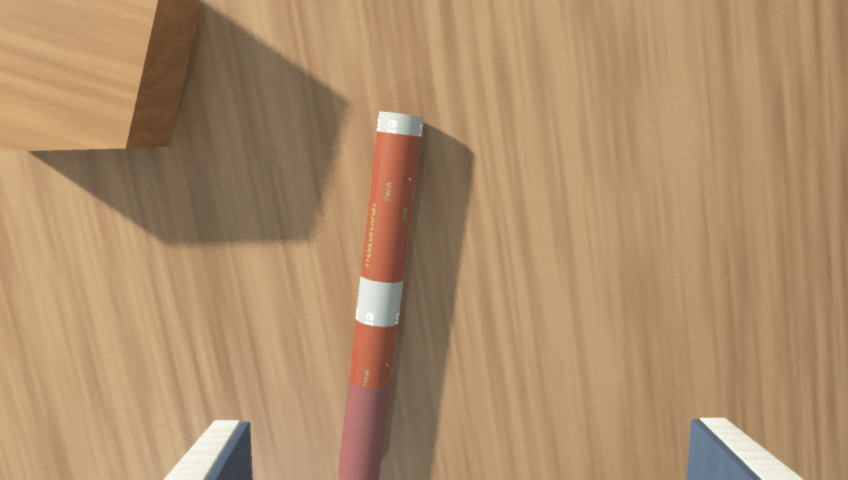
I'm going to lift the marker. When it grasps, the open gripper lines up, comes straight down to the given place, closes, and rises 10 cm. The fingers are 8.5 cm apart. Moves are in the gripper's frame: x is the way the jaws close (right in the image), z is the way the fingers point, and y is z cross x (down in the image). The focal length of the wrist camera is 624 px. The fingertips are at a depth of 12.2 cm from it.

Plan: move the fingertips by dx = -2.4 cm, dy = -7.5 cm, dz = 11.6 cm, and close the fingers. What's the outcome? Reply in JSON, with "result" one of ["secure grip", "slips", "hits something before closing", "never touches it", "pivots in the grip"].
{"result": "secure grip"}

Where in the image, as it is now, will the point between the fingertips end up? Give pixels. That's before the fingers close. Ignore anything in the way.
(378, 109)

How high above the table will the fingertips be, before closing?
0.6 cm

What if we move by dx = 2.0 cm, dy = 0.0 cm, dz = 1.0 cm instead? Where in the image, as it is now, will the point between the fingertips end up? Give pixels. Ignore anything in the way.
(559, 446)

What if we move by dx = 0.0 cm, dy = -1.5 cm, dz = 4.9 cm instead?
(455, 323)

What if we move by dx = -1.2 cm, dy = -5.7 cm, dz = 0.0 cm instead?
(406, 178)
